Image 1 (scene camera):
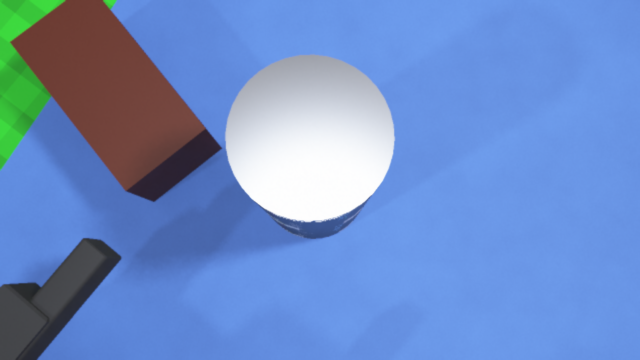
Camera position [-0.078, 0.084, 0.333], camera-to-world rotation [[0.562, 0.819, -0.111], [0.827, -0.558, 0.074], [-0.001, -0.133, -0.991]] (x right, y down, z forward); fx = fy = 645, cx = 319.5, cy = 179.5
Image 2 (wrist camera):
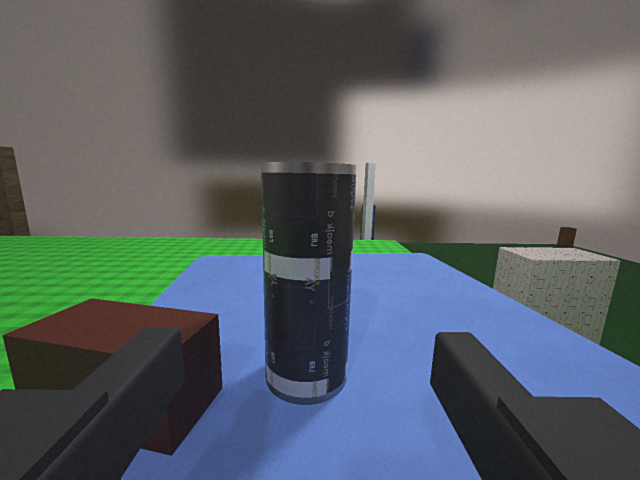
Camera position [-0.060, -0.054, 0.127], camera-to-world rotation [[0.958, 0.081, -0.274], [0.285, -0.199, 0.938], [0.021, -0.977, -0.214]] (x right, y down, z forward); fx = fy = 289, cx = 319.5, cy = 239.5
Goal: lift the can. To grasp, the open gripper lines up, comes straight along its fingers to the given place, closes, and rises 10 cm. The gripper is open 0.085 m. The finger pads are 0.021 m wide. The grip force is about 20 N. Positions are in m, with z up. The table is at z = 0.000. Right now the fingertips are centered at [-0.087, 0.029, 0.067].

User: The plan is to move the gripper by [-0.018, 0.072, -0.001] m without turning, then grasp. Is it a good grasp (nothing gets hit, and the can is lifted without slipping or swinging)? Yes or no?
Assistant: Yes
